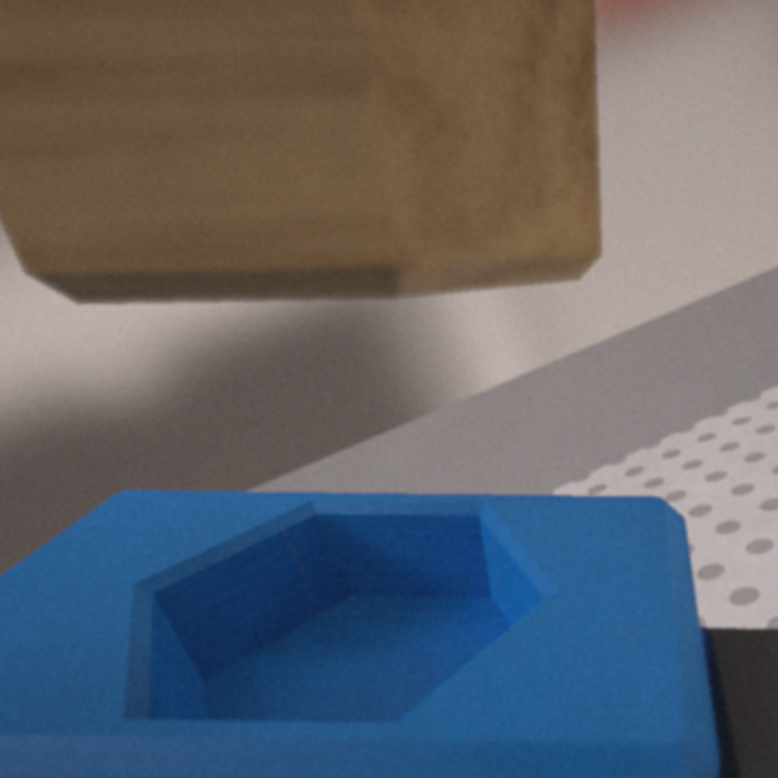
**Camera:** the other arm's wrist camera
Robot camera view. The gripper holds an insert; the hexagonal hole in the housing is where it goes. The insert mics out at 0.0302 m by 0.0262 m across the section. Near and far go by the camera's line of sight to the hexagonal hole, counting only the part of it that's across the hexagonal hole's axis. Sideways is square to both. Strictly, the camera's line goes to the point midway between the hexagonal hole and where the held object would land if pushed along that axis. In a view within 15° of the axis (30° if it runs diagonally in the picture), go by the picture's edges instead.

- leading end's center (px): (344, 284)
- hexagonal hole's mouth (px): (345, 586)
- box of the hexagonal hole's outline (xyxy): [142, 505, 534, 712]
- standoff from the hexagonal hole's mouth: 21.6 mm
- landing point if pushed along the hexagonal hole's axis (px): (419, 589)
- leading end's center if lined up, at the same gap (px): (242, 283)
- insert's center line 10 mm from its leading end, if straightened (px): (286, 47)

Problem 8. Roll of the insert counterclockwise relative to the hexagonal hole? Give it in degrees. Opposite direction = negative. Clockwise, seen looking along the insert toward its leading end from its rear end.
0.0

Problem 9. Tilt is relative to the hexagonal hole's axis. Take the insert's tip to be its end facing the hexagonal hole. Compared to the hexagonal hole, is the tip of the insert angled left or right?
Left.

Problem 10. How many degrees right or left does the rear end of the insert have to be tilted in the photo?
1.6° left.

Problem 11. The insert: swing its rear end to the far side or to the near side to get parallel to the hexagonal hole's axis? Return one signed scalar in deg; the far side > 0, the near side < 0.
-6.6

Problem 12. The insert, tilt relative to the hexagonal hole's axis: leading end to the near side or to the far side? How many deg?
near side, 6.6 deg

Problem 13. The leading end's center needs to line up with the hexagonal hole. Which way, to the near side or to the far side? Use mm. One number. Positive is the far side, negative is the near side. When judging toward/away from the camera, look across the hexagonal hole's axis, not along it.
2.9

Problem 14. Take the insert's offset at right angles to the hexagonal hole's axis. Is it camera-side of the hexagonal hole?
Yes.
